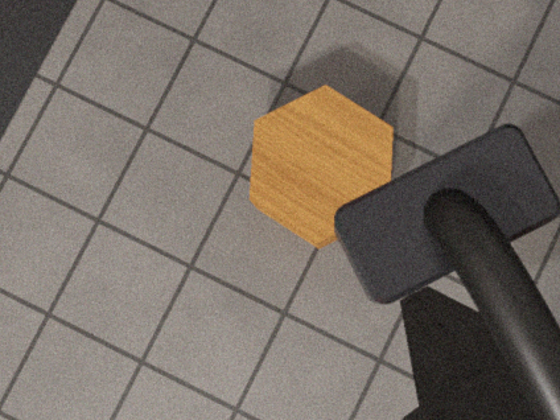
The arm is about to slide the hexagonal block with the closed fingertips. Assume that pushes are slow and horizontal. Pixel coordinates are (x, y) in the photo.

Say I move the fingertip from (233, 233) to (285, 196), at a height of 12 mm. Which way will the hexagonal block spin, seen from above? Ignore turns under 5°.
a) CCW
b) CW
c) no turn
c
